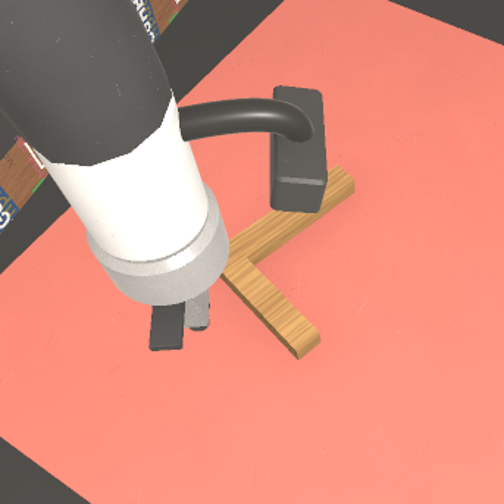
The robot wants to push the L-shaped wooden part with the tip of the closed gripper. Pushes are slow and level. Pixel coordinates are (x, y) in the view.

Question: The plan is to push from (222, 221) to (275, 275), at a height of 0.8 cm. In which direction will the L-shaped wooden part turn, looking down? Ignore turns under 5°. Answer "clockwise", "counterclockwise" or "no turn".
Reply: counterclockwise
